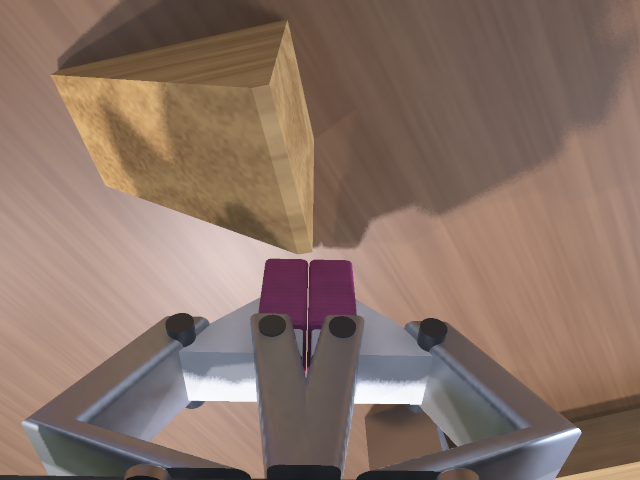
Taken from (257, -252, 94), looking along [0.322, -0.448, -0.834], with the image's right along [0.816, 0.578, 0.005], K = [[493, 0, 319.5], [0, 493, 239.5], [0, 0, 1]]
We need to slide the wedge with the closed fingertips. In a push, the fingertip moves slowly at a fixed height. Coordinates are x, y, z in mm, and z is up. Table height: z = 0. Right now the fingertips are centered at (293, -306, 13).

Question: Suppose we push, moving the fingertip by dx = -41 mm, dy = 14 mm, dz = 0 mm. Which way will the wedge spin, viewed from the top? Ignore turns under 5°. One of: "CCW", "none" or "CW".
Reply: CW

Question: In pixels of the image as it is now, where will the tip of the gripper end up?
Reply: (155, 128)
